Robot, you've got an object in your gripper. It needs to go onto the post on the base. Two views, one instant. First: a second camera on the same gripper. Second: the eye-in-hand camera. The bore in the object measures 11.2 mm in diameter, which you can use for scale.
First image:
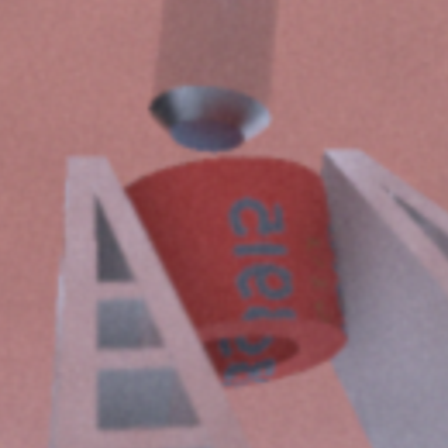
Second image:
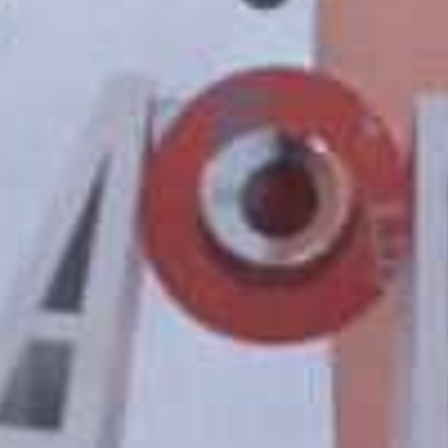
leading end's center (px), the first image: (213, 201)
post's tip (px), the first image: (207, 135)
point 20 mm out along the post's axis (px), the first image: (179, 361)
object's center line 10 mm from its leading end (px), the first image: (226, 314)
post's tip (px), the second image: (279, 200)
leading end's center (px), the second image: (277, 190)
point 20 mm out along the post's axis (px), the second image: (341, 231)
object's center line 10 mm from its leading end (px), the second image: (275, 205)
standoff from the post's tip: 5 mm
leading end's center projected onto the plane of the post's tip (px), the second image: (262, 183)
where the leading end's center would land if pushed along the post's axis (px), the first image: (219, 144)
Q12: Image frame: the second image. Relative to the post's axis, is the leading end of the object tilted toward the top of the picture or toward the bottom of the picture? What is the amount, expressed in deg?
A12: up, 0.1°
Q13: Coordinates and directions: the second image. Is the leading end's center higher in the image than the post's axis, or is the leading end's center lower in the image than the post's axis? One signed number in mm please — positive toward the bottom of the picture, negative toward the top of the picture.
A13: -1
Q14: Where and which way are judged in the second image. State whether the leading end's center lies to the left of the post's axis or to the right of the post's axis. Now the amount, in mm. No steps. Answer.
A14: left, 1 mm
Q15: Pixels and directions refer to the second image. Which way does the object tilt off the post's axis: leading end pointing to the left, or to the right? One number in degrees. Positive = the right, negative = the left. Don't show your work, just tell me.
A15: 12.6
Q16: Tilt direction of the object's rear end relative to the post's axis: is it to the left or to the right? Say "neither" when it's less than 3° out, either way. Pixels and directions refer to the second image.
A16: left
